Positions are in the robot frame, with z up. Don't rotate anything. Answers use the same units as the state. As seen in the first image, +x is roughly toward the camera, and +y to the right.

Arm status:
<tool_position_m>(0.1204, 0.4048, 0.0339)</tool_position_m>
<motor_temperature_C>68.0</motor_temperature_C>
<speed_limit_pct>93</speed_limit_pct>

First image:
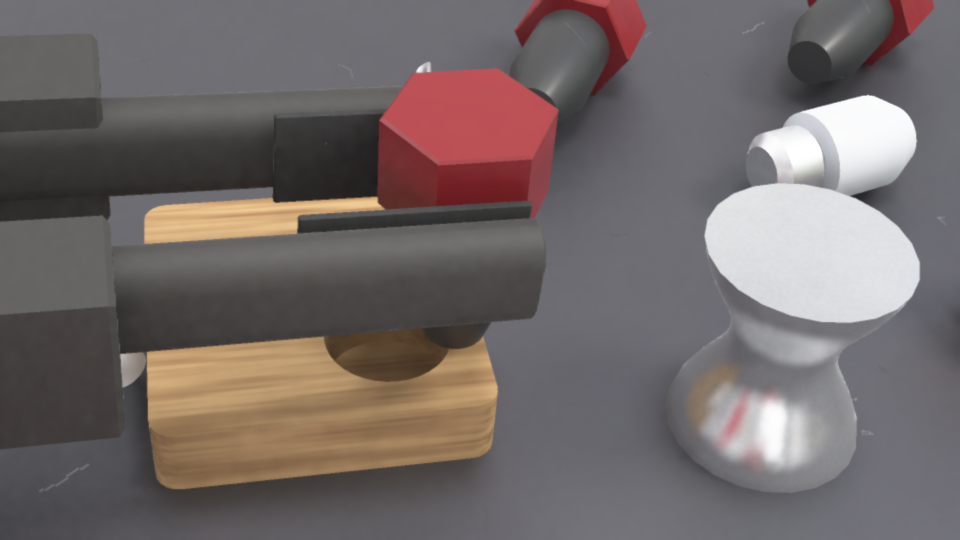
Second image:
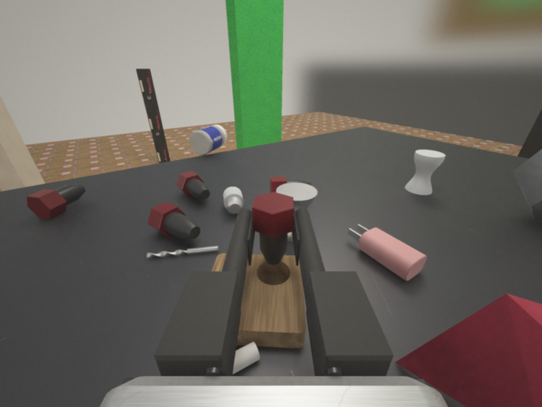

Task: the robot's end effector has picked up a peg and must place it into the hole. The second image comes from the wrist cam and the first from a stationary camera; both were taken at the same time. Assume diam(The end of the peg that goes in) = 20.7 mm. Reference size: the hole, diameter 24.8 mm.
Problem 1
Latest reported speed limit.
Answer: 93%
